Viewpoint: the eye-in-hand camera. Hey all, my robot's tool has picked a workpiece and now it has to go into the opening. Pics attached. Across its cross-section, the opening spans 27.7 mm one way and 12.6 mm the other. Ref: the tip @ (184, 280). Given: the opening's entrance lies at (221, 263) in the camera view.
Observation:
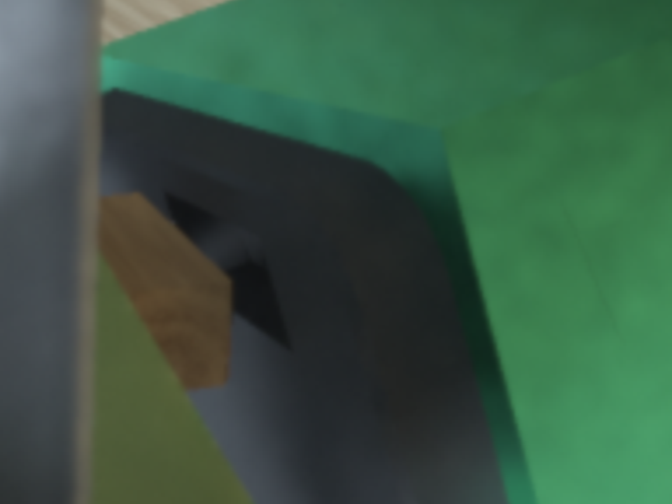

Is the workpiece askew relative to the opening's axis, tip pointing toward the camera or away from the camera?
away

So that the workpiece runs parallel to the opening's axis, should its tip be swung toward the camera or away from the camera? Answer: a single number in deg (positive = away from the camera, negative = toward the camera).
-7

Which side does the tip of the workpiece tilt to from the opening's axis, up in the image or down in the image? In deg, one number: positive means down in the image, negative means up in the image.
15

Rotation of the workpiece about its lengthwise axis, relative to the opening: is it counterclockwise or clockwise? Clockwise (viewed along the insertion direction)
clockwise

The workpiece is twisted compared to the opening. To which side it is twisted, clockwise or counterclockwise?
Clockwise

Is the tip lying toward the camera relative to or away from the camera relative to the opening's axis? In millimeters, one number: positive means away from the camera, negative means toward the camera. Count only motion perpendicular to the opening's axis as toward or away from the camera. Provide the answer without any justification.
-0.1

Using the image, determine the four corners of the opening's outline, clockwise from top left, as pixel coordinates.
(162, 189), (259, 237), (293, 352), (192, 285)

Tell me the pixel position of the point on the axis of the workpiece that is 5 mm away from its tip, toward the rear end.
(141, 285)

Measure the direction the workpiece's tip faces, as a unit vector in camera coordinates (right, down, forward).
[0.95, -0.05, 0.30]

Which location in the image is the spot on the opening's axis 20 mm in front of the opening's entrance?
(55, 332)

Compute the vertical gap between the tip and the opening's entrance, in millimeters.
4.7 mm

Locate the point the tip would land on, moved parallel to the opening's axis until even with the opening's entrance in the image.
(222, 264)

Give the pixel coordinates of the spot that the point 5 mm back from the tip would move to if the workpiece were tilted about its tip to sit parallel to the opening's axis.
(142, 297)

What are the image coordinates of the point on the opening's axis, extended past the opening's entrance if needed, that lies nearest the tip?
(183, 279)
